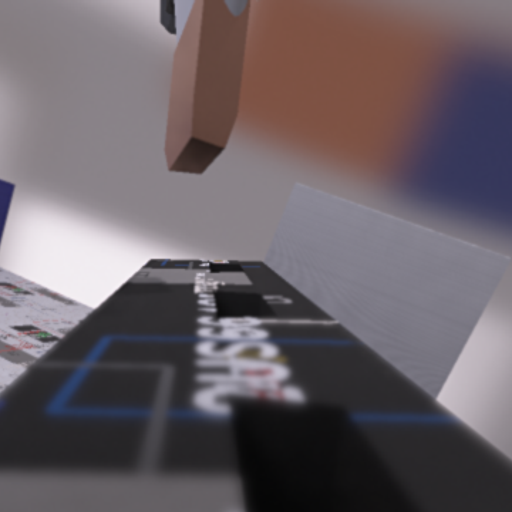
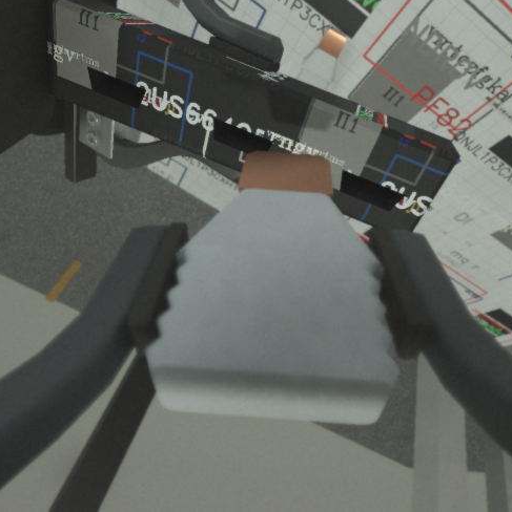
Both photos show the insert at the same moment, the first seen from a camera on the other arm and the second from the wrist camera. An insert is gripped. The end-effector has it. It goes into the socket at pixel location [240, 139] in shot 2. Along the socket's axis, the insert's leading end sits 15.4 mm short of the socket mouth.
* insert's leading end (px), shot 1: [195, 159]
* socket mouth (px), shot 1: [241, 303]
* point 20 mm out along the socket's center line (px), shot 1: [251, 88]
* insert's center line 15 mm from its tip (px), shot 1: [209, 31]
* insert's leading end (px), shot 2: [287, 162]
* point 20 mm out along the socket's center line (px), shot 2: [209, 164]
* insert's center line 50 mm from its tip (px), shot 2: [270, 385]
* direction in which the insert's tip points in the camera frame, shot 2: [0.05, -0.62, 0.78]
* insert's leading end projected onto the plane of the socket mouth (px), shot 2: [301, 142]
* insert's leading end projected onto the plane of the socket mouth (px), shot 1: [193, 282]
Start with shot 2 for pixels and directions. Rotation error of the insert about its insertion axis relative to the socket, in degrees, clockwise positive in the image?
-14
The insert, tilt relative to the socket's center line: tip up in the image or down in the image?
up
